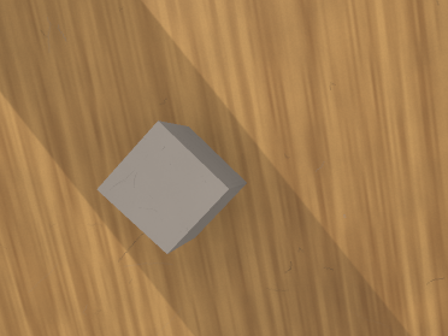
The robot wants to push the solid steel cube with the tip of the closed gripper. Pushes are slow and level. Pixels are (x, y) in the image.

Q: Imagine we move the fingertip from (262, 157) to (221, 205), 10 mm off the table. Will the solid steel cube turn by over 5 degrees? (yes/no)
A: yes
